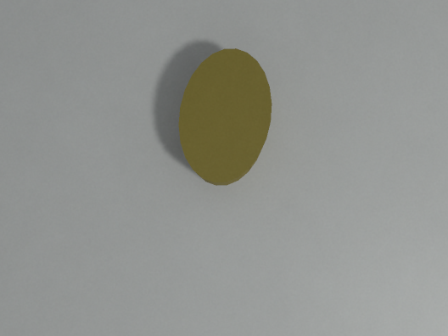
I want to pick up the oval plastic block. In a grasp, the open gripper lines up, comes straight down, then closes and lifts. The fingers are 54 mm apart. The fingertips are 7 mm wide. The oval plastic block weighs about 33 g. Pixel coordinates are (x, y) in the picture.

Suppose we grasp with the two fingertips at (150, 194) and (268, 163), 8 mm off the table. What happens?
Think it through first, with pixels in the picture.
Way in: clear.
The fingers overlap it by 13 mm from their tips.
They meet a corner or a slope.
That's too steep for friction to hold.
Answer: It slips out as the fingers close.
